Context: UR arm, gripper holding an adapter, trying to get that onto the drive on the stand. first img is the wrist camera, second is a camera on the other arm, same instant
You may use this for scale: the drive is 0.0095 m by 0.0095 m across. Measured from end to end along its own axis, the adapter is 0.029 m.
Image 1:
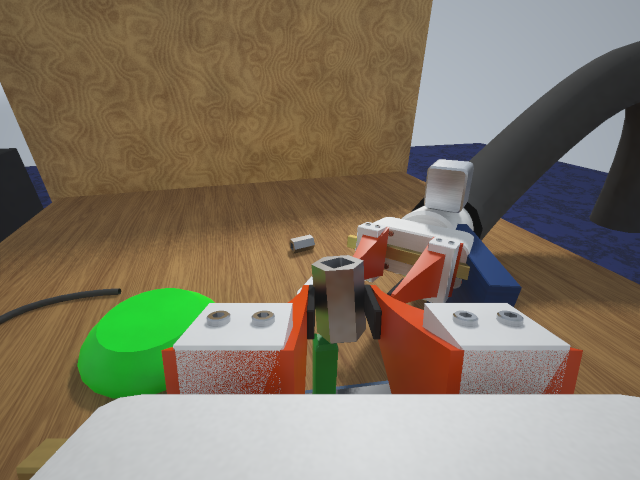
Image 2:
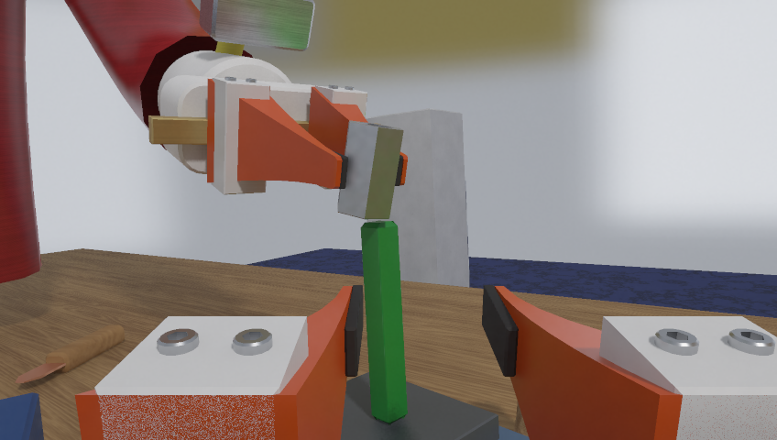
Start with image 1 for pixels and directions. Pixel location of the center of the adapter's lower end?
[341, 331]
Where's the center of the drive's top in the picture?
[325, 338]
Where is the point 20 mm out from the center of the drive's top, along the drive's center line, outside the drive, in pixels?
[326, 299]
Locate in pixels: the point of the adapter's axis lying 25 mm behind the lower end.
[338, 272]
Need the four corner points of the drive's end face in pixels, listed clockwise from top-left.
[314, 332], [332, 330], [336, 345], [316, 347]
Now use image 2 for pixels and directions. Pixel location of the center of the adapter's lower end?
[362, 212]
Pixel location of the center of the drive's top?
[378, 221]
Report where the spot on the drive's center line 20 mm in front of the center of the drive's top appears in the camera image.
[375, 163]
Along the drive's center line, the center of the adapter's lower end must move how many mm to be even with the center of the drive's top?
3.8 mm
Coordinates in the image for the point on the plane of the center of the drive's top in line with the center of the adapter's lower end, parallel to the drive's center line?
[363, 223]
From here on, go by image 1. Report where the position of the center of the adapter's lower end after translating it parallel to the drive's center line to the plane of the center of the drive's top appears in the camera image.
[341, 338]
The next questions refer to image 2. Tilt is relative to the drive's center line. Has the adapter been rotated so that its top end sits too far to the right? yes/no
yes
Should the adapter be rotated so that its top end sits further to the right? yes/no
no
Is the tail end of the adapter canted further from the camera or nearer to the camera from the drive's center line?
Nearer
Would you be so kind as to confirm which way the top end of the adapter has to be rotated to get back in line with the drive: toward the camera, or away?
Away
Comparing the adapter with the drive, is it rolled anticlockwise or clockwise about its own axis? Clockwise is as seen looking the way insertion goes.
Anticlockwise
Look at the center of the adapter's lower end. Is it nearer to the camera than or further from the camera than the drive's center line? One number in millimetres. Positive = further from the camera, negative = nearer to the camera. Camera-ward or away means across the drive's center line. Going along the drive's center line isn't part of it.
-3.9
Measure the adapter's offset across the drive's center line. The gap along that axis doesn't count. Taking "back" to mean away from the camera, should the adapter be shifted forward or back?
back
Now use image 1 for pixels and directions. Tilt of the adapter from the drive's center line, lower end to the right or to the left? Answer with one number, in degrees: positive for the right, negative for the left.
6
